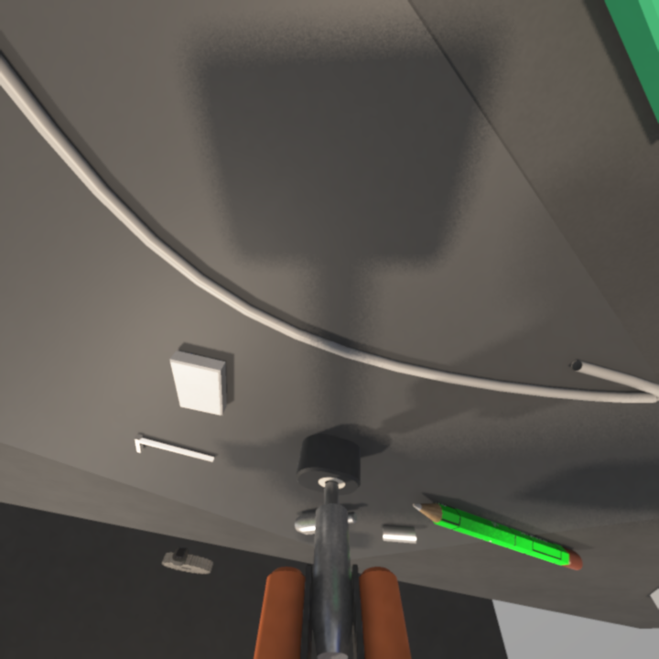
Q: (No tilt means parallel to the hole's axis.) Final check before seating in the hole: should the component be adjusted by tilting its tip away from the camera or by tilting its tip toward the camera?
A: It should be adjusted by tilting its tip 13° toward the camera.

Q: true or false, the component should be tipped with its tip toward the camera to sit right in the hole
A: true

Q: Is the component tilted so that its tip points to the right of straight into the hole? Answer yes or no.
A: no

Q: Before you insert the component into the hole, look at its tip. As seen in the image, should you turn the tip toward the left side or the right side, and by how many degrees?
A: The right side, 5 degrees

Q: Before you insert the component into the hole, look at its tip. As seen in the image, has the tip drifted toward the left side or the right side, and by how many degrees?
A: The left side, 5 degrees
